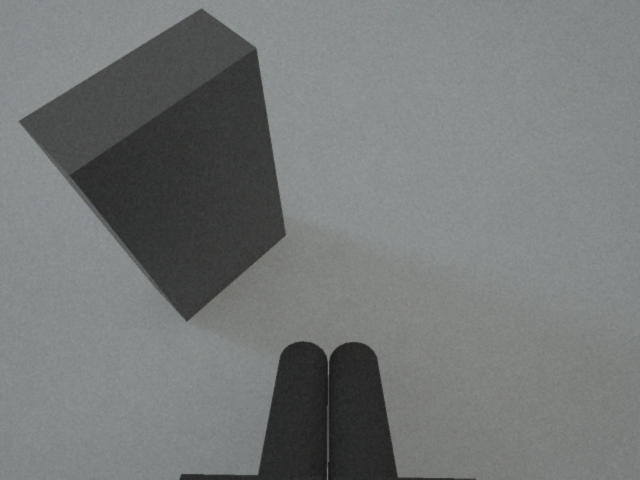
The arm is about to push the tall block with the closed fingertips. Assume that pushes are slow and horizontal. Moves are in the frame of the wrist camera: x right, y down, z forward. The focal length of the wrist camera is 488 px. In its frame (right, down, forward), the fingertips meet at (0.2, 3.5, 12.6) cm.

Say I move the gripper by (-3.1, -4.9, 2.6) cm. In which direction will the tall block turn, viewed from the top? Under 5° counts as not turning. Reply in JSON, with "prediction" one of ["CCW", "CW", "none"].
{"prediction": "CCW"}

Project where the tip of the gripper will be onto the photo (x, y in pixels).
(227, 195)

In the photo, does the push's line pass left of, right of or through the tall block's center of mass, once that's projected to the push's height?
Right of it
